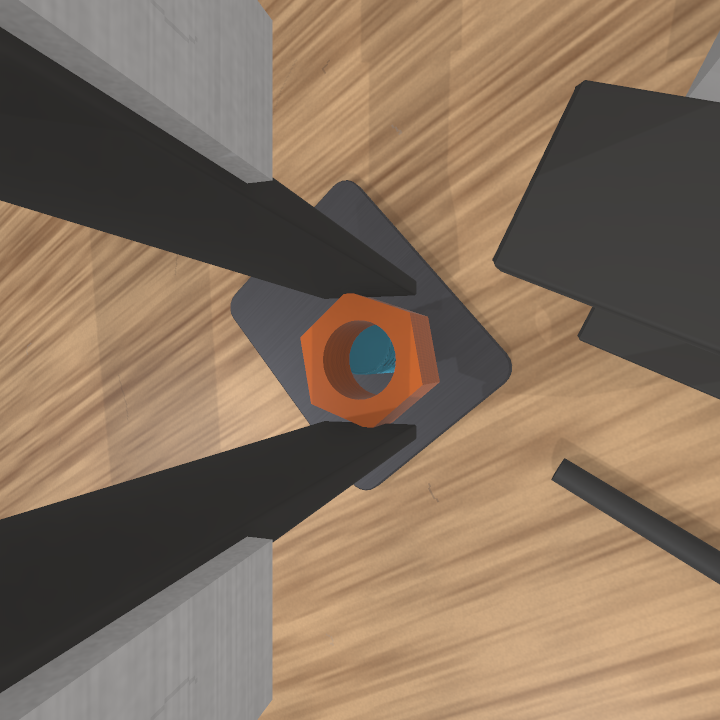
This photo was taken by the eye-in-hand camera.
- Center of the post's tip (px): (359, 341)
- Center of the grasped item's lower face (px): (381, 359)
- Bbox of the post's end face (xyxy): [332, 311, 387, 372]
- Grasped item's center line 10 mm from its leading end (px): (364, 359)
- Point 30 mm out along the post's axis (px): (294, 336)
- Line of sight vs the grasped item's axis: 21.1°
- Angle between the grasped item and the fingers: 5.9°
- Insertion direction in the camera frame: [0.40, 0.00, 0.92]
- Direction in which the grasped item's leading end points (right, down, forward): [0.40, -0.01, 0.92]
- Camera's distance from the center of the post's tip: 12.4 cm
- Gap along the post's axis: 0 mm
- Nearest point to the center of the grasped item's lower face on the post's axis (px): (358, 341)
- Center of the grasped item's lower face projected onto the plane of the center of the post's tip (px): (382, 359)
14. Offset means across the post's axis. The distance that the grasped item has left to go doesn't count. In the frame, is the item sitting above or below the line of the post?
Below
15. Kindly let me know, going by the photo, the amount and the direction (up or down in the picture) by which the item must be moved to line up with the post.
Up, 4 mm
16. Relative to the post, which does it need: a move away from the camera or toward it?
away
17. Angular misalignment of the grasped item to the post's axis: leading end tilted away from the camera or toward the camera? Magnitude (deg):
0.0°
